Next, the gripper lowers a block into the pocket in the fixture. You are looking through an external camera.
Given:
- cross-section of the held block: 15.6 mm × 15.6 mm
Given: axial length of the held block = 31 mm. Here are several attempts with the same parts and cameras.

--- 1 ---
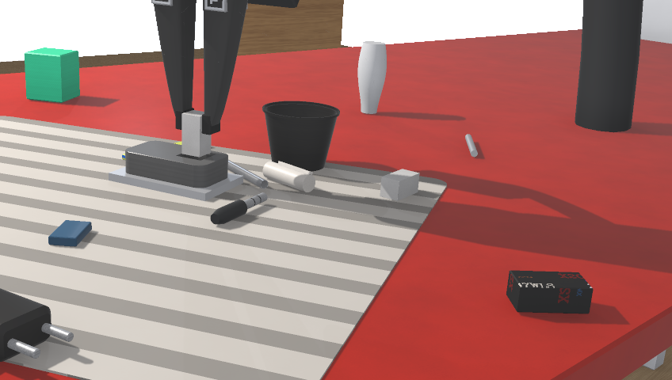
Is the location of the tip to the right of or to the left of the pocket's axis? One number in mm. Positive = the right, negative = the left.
0.0

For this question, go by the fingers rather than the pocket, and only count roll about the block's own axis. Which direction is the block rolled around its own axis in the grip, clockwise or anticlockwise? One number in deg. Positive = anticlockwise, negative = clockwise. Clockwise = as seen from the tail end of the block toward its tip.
0

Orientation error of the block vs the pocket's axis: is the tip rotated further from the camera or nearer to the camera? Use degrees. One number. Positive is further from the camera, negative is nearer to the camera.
0

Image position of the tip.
(196, 153)

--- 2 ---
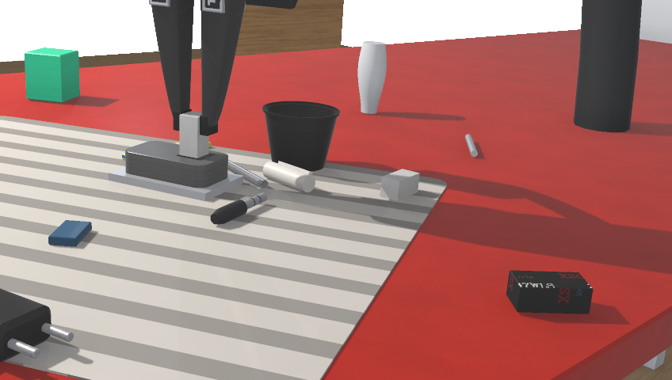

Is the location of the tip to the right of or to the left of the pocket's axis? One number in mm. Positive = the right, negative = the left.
-1.7

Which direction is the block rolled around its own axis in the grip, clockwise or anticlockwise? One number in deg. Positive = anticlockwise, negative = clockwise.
0

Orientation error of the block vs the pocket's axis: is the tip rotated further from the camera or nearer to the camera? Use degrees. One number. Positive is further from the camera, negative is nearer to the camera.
0

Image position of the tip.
(194, 154)

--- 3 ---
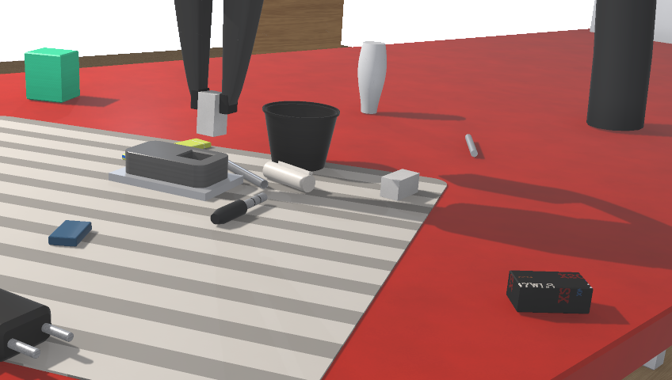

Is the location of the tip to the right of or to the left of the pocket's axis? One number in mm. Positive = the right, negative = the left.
10.8

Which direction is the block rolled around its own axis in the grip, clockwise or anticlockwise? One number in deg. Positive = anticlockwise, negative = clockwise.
-7

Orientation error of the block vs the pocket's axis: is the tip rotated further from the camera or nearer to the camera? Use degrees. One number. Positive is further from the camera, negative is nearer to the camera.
-3

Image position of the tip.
(211, 133)

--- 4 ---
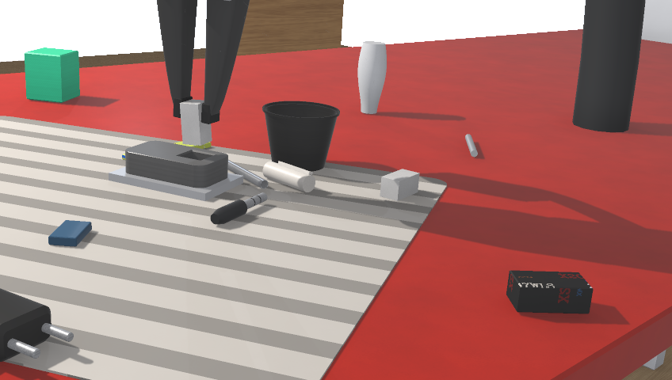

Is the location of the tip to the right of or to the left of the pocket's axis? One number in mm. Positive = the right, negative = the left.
0.7

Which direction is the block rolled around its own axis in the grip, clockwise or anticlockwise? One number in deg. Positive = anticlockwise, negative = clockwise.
1

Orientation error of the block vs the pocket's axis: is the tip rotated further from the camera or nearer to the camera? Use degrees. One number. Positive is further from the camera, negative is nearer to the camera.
-1

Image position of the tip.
(197, 142)

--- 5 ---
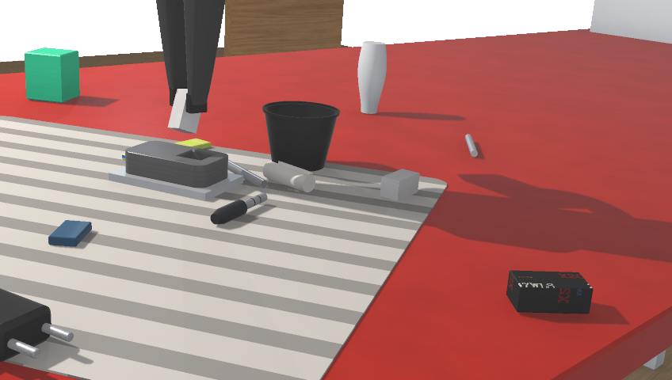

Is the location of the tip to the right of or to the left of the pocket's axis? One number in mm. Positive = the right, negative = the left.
-11.0

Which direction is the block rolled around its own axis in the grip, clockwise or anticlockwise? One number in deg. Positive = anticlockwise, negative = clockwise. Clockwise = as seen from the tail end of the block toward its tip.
0

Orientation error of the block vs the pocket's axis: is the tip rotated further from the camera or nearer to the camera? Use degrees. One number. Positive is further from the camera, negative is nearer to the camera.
-21

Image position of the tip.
(181, 130)

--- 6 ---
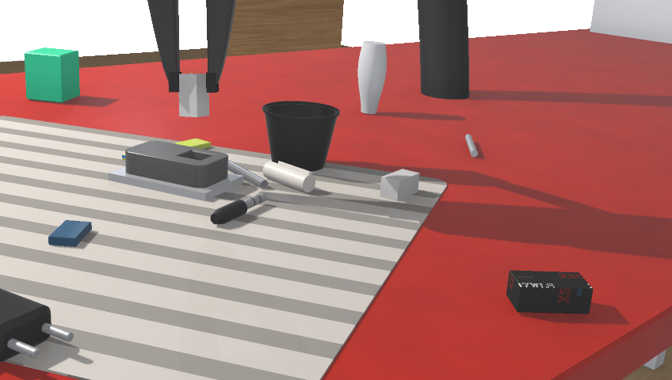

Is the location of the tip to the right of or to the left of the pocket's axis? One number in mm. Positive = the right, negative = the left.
-1.8

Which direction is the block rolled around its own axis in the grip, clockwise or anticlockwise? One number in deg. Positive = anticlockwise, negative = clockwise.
-25

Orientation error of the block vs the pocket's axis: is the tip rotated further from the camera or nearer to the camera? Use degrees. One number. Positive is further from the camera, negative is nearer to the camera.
-8

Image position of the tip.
(194, 116)

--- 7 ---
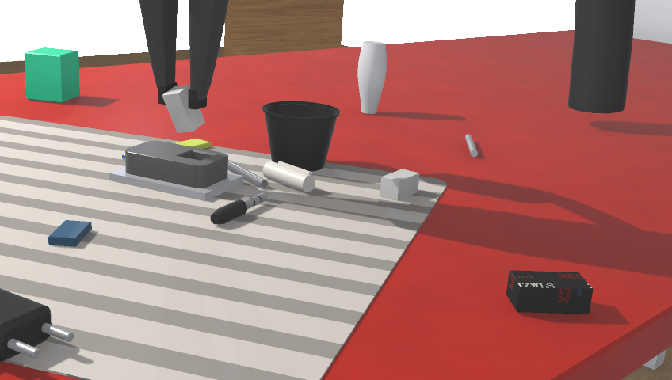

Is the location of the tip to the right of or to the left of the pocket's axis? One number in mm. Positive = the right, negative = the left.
-4.0

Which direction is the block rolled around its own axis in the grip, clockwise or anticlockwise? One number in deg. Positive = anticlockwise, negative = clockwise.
-2

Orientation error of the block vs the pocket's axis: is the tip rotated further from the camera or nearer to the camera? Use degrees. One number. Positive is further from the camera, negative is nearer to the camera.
6

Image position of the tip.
(191, 127)

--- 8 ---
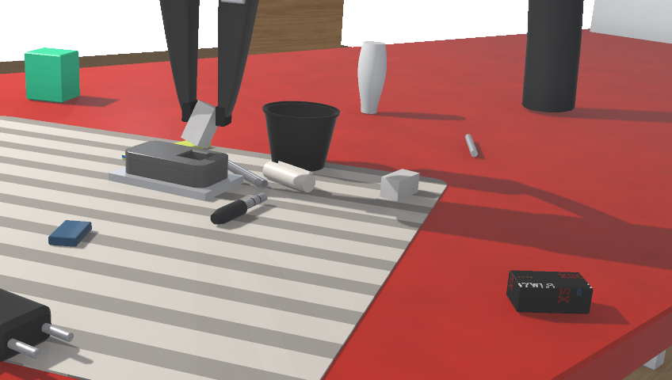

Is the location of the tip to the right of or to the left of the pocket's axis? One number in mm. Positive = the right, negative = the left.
-1.7

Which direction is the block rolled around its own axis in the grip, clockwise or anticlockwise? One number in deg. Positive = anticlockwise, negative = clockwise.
-7

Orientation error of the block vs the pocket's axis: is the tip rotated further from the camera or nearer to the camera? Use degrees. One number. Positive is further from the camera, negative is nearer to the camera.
-8

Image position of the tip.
(194, 143)
